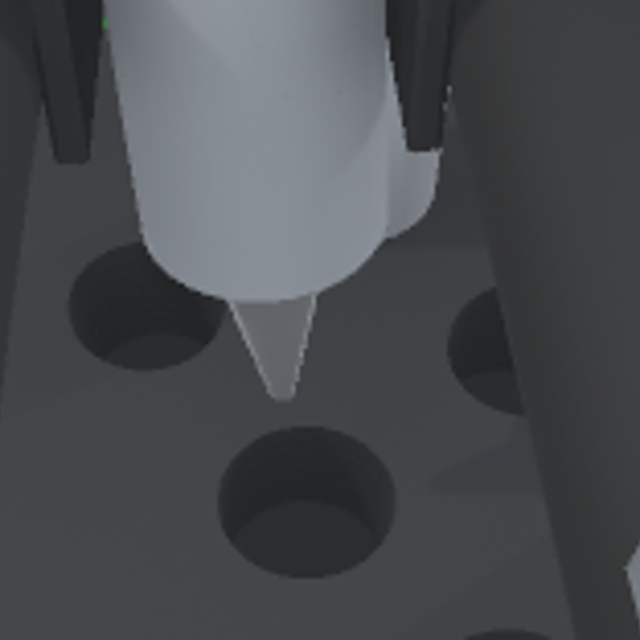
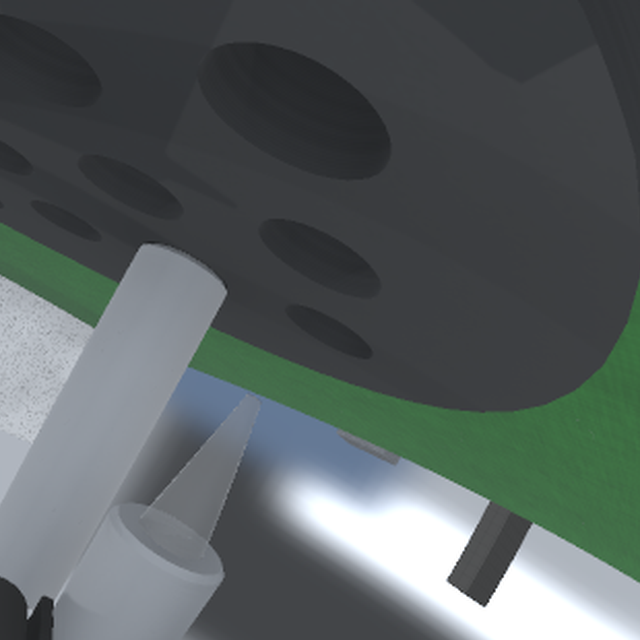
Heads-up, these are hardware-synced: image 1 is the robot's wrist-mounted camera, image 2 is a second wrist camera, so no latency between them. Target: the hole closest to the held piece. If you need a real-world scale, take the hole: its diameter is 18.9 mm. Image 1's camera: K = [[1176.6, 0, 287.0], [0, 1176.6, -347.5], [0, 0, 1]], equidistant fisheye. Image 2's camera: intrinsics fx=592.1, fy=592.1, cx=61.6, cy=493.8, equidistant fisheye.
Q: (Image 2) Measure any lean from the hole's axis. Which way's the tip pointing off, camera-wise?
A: Toward the camera.

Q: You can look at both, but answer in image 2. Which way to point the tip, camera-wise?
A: Away from the camera.

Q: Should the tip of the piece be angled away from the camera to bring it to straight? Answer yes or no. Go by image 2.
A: yes

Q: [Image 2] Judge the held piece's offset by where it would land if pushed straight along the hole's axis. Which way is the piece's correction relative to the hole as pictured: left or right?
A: Left

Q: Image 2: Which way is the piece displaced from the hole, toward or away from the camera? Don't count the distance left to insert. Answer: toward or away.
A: away

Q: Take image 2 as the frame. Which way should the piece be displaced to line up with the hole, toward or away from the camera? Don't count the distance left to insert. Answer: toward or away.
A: toward

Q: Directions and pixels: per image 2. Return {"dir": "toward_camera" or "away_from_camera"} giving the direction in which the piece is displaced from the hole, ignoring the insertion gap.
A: {"dir": "away_from_camera"}
